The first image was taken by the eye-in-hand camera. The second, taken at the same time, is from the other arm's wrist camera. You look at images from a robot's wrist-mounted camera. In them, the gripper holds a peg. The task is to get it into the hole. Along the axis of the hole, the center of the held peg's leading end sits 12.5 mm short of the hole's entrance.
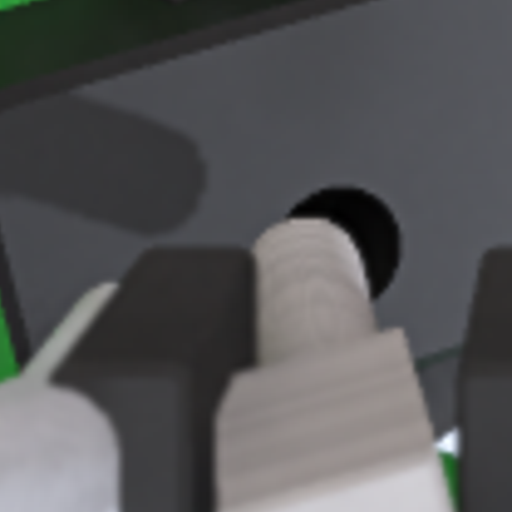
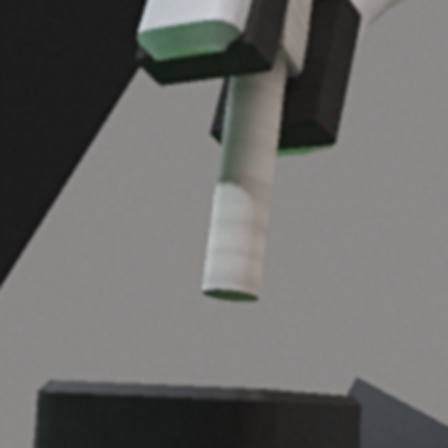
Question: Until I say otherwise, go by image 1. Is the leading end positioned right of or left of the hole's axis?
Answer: left
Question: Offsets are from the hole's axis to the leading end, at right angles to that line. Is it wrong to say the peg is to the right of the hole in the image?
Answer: Yes
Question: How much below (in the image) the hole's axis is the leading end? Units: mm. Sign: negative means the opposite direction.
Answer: -1.7
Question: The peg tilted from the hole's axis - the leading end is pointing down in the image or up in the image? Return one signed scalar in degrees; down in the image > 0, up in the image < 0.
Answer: 0
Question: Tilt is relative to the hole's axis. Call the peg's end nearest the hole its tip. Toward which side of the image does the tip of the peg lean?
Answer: Right
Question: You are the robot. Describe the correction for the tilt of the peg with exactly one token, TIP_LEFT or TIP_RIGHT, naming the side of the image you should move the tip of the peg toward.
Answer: TIP_LEFT
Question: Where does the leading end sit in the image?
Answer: [303, 275]
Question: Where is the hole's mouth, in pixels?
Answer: [338, 250]
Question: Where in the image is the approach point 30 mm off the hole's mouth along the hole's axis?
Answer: [433, 369]
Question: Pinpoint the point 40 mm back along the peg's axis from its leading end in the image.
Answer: [338, 483]
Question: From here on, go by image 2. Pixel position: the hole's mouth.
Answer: [194, 388]
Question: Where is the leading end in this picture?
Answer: [230, 295]
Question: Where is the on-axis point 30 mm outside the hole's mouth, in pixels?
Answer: [207, 161]
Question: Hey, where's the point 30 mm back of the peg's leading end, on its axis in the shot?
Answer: [256, 89]
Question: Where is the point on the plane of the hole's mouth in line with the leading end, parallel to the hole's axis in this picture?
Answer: [225, 389]
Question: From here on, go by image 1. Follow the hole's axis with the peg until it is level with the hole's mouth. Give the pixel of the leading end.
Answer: [272, 231]
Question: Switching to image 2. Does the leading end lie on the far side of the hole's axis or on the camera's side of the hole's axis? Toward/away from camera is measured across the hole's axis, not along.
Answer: far side
